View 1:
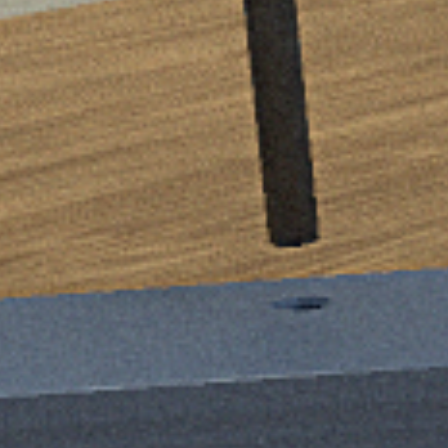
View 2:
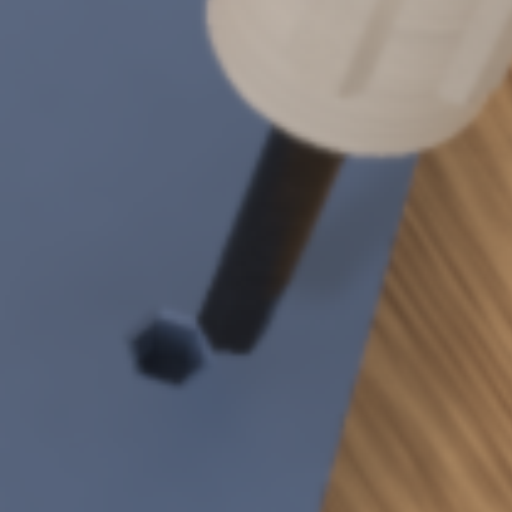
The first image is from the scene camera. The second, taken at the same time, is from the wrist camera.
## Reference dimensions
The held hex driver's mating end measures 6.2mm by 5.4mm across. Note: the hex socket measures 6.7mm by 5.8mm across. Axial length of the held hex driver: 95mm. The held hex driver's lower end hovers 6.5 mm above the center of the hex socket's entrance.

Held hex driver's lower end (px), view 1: (294, 243)
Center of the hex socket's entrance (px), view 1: (302, 303)
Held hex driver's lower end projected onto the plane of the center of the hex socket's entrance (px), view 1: (295, 296)
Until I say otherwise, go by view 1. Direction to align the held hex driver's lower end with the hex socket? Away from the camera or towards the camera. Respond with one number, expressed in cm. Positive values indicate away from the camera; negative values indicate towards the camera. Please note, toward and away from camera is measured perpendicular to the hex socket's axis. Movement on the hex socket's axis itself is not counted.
-0.44
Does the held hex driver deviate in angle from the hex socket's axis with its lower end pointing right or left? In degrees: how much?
Right, 4.5 deg
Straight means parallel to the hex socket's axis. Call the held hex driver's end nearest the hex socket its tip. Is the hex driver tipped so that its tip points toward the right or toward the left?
Its tip points toward the right.
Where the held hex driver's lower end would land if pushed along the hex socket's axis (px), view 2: (219, 361)
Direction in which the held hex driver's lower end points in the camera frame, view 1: [0.14, 0.95, 0.29]
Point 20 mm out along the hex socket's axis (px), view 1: (299, 136)
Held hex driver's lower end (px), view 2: (230, 328)
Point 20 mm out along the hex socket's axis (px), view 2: (203, 240)
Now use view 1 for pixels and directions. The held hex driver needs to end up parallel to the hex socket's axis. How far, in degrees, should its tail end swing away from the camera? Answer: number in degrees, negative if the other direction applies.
-1.3
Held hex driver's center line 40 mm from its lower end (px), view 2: (343, 58)
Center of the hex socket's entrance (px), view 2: (170, 347)
